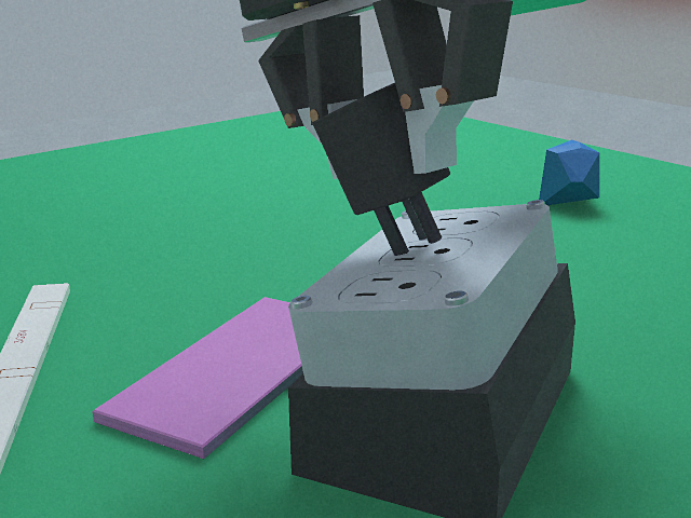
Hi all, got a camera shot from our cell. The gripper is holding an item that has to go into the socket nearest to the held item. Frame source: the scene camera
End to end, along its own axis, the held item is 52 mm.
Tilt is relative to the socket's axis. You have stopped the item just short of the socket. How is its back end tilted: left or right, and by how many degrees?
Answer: Left, 14°

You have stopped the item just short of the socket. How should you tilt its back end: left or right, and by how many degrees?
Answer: Right, 14°

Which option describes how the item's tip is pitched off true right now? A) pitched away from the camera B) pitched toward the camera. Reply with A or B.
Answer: B
